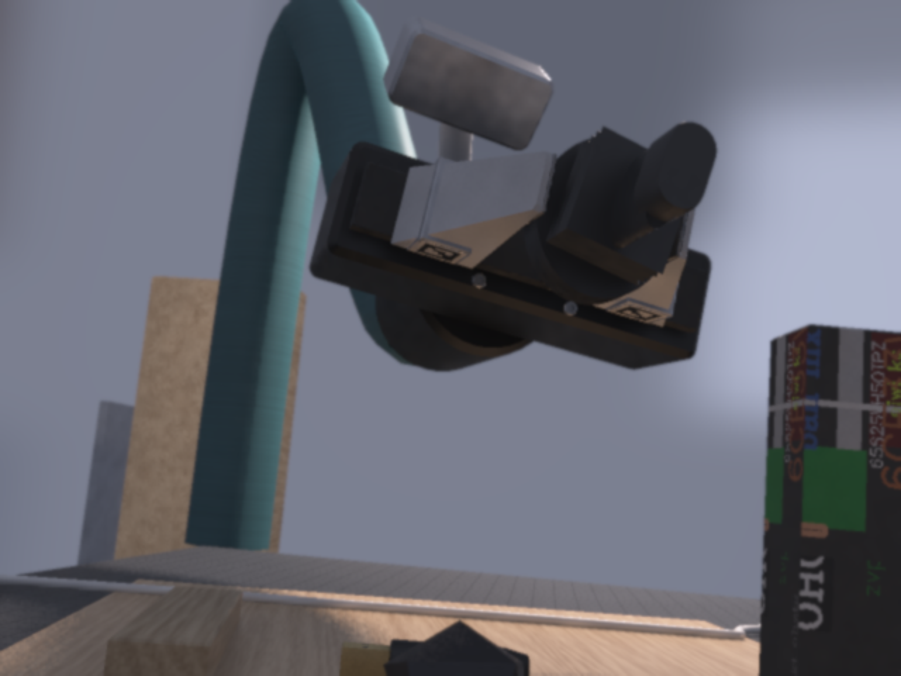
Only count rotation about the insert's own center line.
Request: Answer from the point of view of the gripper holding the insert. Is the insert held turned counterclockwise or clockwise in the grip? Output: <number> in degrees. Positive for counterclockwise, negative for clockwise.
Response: 8
